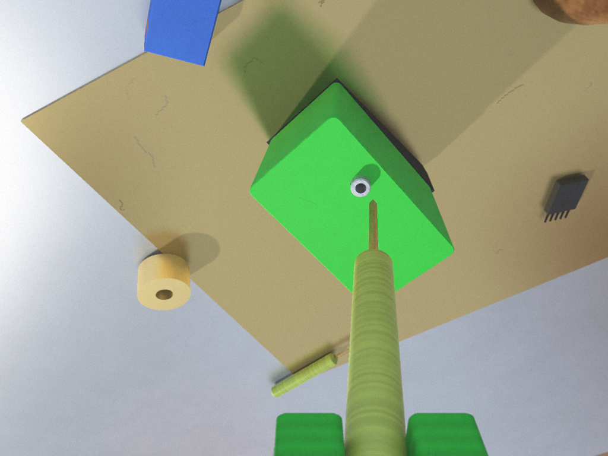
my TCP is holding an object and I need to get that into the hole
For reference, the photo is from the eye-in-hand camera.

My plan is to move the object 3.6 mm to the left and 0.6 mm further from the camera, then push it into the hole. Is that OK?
Not yet. Swing the object's back end 3° to the right, pivoting on its tip. Then make that move, and slide it straight in.
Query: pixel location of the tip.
(372, 199)
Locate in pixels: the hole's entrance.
(360, 188)
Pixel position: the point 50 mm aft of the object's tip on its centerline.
(373, 288)
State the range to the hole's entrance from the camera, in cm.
16.7 cm
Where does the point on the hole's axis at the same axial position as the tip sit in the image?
(361, 202)
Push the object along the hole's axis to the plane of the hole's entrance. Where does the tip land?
(371, 185)
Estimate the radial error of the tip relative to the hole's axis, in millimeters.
3.6 mm
